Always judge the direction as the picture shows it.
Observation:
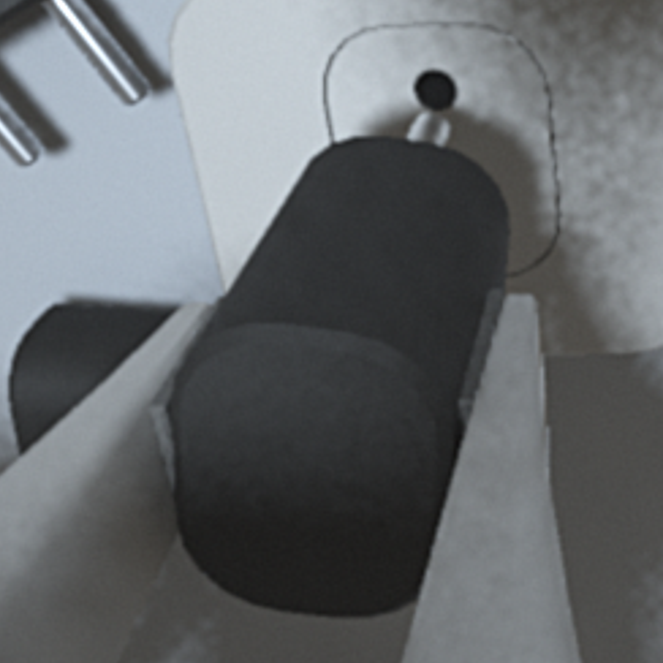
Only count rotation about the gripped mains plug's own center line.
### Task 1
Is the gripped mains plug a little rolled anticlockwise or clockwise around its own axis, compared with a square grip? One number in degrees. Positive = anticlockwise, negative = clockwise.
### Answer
-10.4
